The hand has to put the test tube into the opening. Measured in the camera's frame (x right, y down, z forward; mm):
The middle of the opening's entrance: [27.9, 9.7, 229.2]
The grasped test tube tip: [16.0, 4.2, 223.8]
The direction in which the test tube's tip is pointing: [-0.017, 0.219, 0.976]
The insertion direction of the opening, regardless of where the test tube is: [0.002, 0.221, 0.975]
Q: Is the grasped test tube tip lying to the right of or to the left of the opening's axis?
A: Left
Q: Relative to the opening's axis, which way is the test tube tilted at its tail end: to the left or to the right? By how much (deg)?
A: 1° right
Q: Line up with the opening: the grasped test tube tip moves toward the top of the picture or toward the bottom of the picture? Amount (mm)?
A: 4 mm down
